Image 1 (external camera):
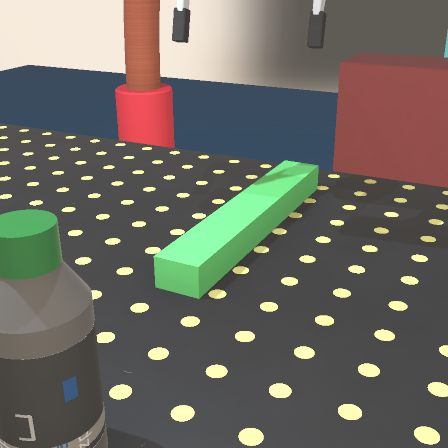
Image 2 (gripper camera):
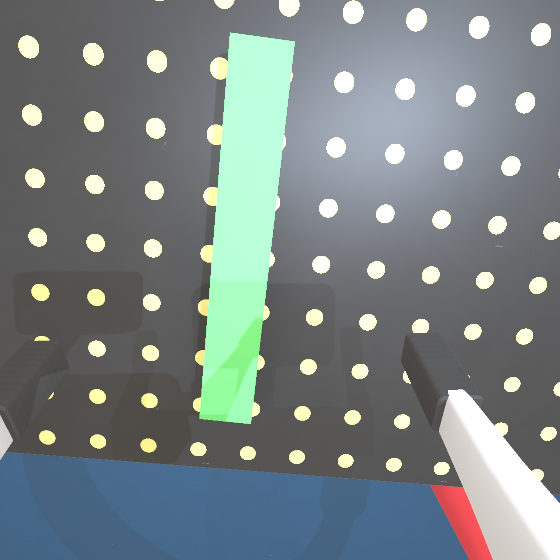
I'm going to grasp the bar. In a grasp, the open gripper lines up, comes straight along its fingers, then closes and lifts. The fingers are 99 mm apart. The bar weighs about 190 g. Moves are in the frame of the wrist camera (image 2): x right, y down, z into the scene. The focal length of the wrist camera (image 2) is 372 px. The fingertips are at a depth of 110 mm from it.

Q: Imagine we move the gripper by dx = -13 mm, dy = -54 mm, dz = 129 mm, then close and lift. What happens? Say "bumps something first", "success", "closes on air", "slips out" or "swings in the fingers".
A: success
